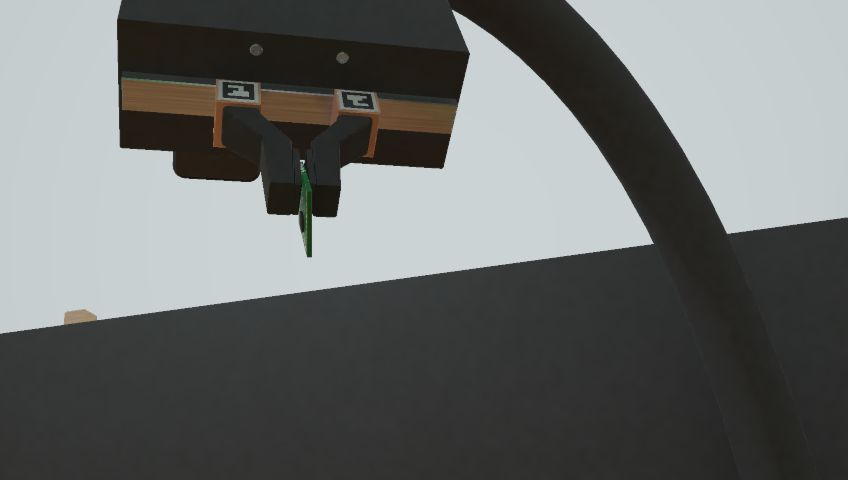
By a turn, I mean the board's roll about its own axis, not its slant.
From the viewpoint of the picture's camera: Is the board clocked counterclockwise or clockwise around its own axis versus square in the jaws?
Counterclockwise
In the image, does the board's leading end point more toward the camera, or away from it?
Toward
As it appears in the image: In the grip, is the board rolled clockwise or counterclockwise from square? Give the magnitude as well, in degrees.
Counterclockwise, 4°
